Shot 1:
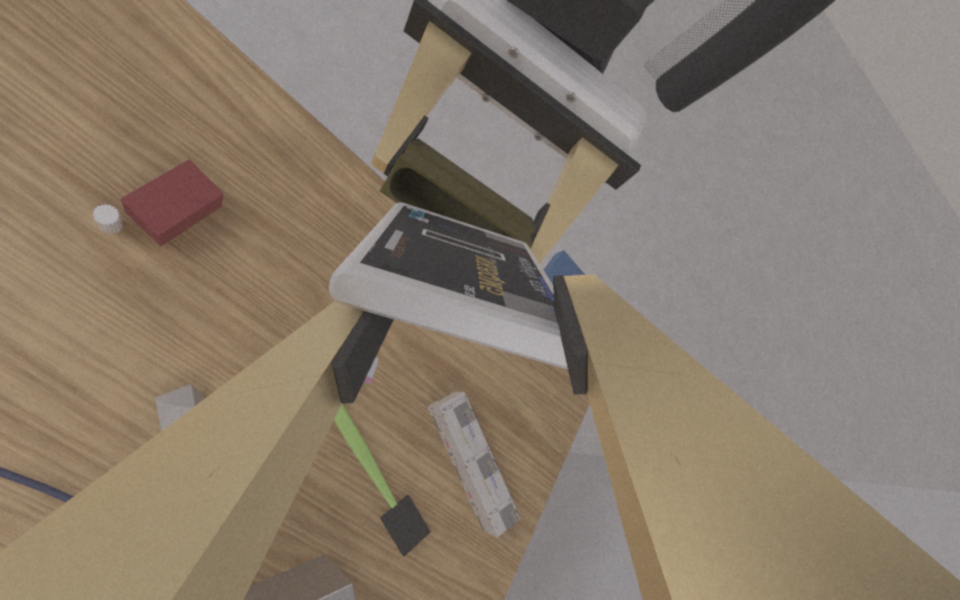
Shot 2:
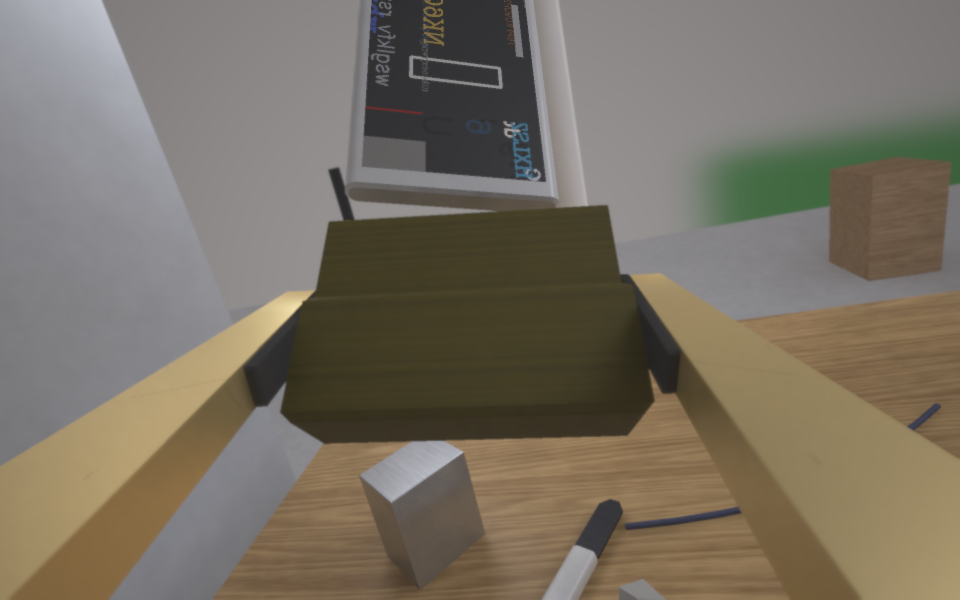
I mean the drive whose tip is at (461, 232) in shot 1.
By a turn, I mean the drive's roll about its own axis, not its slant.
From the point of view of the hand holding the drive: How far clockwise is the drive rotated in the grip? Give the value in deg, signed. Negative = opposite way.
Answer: +22.9
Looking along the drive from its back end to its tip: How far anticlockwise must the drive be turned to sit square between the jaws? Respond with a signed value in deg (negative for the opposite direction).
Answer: +22.9
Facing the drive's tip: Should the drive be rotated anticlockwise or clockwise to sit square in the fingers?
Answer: clockwise
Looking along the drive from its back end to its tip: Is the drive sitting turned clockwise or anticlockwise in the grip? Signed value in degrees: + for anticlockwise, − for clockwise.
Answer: -22.9
